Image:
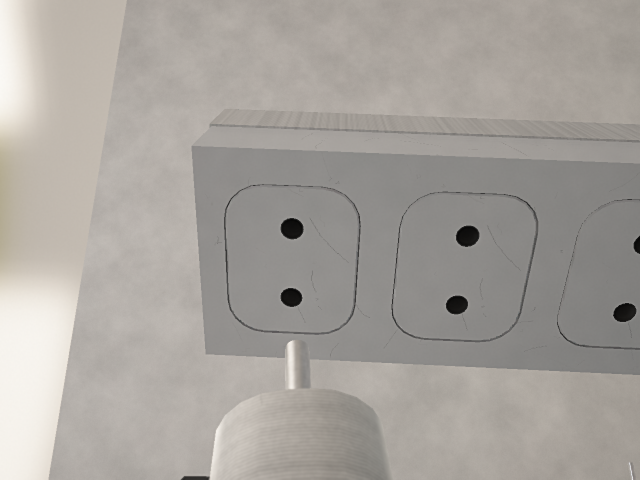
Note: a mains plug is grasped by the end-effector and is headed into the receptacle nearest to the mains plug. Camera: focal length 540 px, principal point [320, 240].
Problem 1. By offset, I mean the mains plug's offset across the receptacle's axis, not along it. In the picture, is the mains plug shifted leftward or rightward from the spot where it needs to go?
It's shifted rightward.

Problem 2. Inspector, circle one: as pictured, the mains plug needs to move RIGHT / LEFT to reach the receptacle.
Left

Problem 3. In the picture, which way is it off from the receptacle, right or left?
right

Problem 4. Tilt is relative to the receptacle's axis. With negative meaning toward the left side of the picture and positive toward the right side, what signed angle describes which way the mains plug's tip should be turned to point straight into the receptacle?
+6°

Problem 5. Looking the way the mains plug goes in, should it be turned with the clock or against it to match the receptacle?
With it

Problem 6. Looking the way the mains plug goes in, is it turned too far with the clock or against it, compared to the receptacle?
Against it

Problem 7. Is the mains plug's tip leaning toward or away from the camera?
It's leaning toward the camera.

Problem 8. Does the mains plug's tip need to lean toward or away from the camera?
It needs to lean away from the camera.

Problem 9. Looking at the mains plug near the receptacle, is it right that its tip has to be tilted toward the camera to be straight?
No

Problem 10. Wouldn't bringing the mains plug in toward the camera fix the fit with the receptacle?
Yes

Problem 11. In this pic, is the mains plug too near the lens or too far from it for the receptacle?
Too far
